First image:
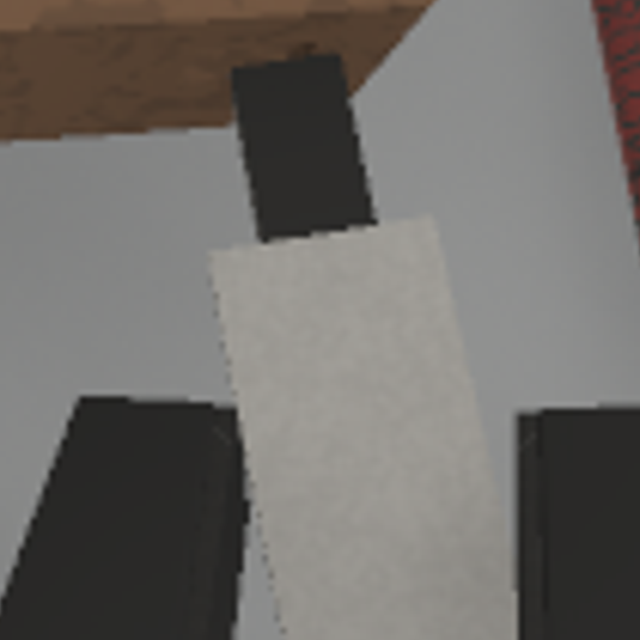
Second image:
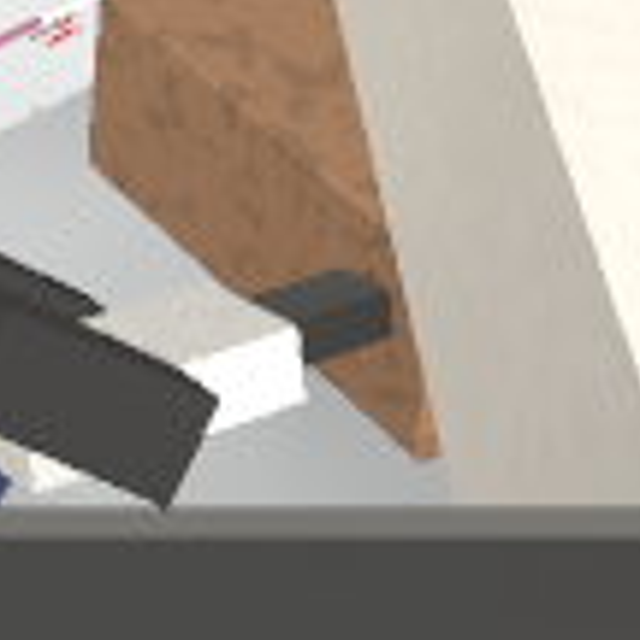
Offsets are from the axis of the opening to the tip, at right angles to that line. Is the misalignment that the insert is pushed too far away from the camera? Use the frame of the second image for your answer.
No
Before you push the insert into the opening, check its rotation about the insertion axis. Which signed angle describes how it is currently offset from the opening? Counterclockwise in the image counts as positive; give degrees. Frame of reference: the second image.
+16°
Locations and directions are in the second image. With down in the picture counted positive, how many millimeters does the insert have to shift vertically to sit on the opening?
-1.6 mm
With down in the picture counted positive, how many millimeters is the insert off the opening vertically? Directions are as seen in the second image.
1.6 mm
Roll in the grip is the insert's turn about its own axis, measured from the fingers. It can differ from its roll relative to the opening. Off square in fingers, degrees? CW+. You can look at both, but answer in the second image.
+6°
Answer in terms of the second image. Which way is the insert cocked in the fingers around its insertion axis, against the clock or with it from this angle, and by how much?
With the clock, 6°
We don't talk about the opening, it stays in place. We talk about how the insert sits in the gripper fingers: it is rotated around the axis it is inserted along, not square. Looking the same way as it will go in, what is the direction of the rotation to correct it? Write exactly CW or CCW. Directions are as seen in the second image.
CCW
